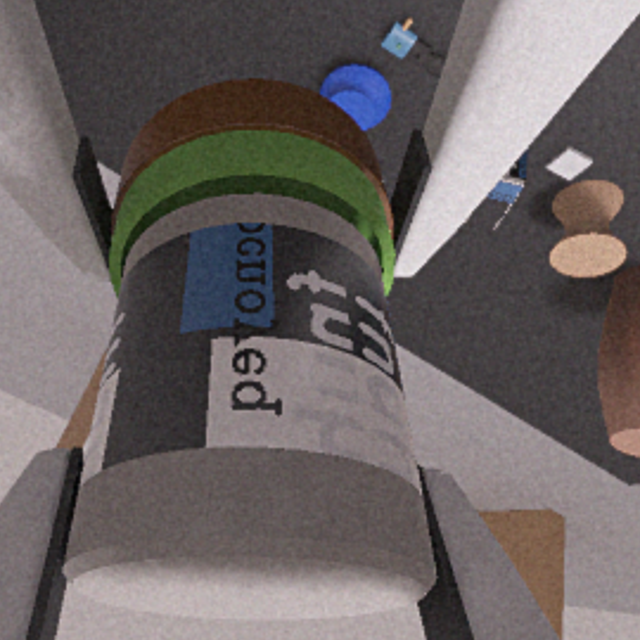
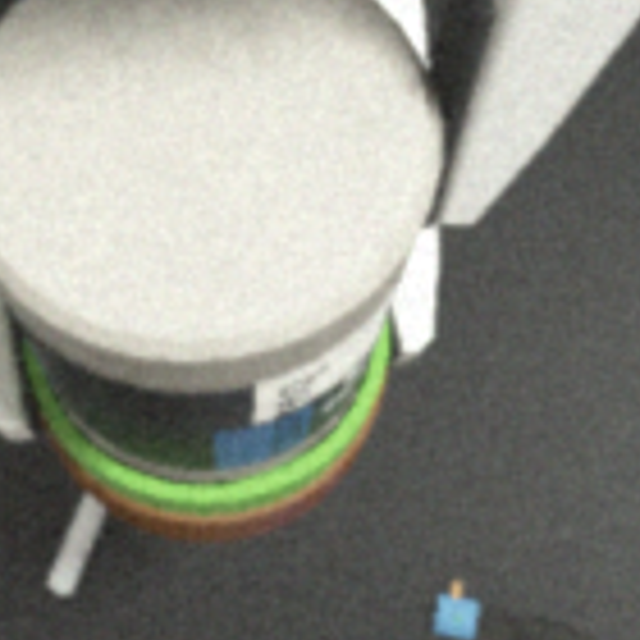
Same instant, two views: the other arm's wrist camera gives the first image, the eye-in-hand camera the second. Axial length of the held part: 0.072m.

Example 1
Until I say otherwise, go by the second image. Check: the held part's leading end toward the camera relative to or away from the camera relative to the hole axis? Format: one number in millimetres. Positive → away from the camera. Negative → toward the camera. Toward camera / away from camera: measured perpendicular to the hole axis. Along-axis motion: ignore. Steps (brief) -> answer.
The second image: leading end at (206, 322), hole at (205, 323)
The first image: leading end at (251, 289), hole at (251, 284)
Let g be the gap along the axis, d the offset away from the second image's camera, and s the offset to the right in the second image
s ≈ 0.2 mm
In the second image it looks 0.0 mm out along the axis: 0.4 g + 0.92 d = 0.0
In the first image it looks 1.3 mm out along the axis: 0.73 g - 0.67 d + 0.12 s = 1.3
Solving: g = 1.2 mm, d = -0.5 mm
Final answer: -0.5
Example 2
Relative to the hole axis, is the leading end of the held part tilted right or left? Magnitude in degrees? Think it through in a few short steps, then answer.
Leading end at (206, 322)
50 mm back along its center line: (197, 201)
If it were straight, that would be at (201, 191)
The difference has a component of 4.2 px left
At about 6.62 px/mm, that's 4.2 / 6.62 = 0.6 mm
Its back end leans asin(0.6 / 50) = 1° that way, so its leading end points right
Final answer: 1° right
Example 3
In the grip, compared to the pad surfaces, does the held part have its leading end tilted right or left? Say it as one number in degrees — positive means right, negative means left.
1
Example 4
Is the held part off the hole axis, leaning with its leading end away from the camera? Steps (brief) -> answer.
Leading end at (206, 322)
50 mm back along its center line: (197, 201)
If it were straight, that would be at (201, 191)
The difference has a component of 9.6 px toward the camera
At about 5.78 px/mm, that's 9.6 / 5.78 = 1.7 mm
Its back end leans asin(1.7 / 50) = 2° that way, so its leading end points away from the camera
Final answer: yes
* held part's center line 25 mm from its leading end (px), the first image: (250, 371)
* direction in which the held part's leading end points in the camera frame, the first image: [0.02, -0.81, 0.58]
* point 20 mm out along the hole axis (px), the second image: (203, 279)
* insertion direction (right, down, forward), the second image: [0.04, 0.36, 0.93]
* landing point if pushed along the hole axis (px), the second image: (206, 325)
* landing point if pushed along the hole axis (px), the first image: (251, 285)
